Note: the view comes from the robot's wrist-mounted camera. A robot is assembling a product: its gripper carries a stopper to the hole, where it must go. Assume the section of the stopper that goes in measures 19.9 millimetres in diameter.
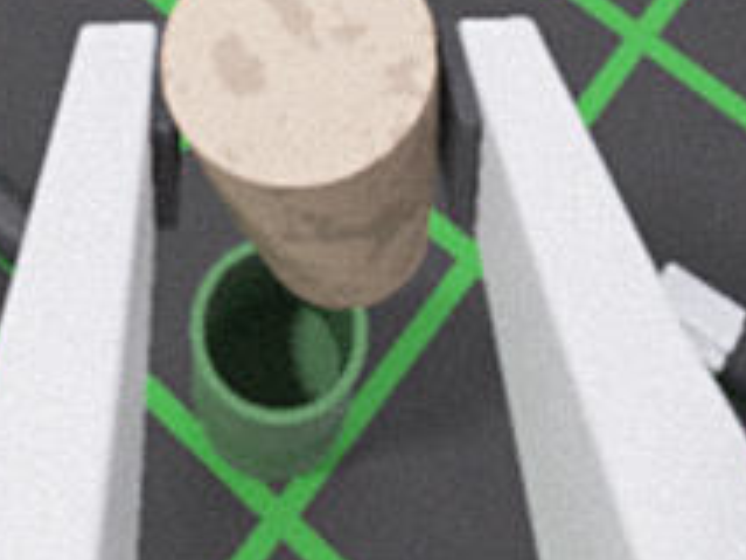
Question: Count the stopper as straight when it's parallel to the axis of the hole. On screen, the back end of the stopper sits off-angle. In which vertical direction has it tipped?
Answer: Up
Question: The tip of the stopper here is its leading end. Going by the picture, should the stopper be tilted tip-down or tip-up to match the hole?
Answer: tip-up
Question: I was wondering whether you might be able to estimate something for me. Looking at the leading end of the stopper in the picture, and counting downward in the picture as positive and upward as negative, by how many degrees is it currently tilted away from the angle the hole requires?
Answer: +6.6°
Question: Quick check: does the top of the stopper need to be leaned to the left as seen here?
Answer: No.
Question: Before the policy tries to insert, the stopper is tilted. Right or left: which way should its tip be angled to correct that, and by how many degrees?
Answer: Left, 8.3 degrees
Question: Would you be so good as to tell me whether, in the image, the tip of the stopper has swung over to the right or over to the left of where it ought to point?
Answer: It has swung 8.3° over to the right.
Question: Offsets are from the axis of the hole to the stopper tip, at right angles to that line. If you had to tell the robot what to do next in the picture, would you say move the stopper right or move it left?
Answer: I'd say move it left.
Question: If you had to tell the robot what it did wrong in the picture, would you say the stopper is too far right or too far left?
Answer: I'd say it's too far right.
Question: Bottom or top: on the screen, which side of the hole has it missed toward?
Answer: top
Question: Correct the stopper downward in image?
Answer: Yes
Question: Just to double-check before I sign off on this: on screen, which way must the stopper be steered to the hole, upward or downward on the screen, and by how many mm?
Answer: Downward, 1 mm
